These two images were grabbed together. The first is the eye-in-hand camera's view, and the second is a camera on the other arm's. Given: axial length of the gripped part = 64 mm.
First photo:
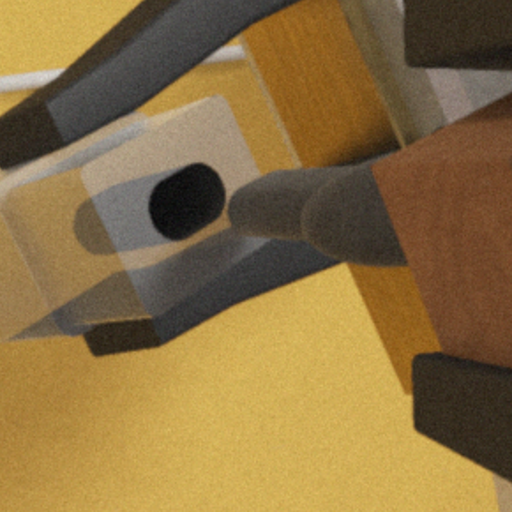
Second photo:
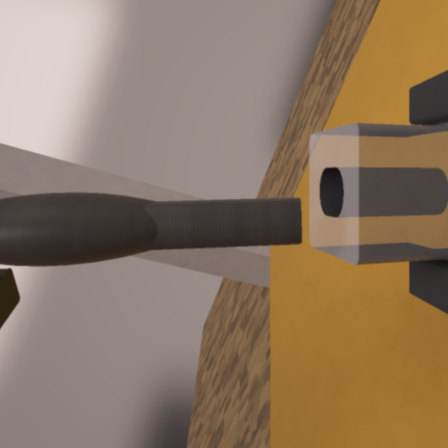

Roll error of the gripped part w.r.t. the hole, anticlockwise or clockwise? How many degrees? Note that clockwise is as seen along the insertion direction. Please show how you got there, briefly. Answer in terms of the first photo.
Across its tip, its midline runs from (254, 180) to (272, 225)
Matched to the hole, that would run from (253, 180) to (273, 224)
So it's rolled about 2° clockwise
Answer: 2 degrees clockwise
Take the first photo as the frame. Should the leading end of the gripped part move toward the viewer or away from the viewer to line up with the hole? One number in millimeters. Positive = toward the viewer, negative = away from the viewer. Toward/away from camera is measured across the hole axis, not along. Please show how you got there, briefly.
The first photo: tip at (263, 202), hole at (188, 201)
The second photo: tip at (301, 220), hole at (330, 192)
Let g be the gap along the axis, d the offset away from the first photo's camera, and s the offset downward in the first photo
s ≈ 2.2 mm
In the first photo it looks 8.8 mm out along the axis: 0.59 g + 0.81 d - 0.01 s = 8.8
In the second photo it looks 4.2 mm out along the axis: 0.95 g - 0.3 d + 0.09 s = 4.2
Solving: g = 6.2 mm, d = 6.4 mm
Answer: 6.4
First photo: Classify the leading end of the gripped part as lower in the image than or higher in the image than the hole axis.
lower
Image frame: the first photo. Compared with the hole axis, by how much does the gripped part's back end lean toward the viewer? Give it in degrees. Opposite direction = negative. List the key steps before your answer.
If it were straight, the gripped part would be seen about 40° from end-on
It's seen about 27° from end-on
Its back end leans 40 - 27 = 13° toward the viewer, so its tip points away from the viewer
Answer: 13
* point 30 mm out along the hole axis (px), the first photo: (358, 162)
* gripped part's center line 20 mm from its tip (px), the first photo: (348, 203)
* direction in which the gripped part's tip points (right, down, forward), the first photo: [-0.46, 0.03, 0.89]
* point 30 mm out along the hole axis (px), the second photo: (120, 194)
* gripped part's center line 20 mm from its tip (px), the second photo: (155, 225)
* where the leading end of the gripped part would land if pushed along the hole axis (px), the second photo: (342, 218)
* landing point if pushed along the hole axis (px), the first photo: (232, 209)
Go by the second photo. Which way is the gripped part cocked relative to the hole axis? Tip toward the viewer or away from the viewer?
toward
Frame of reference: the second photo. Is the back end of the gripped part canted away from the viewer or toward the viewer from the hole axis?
away
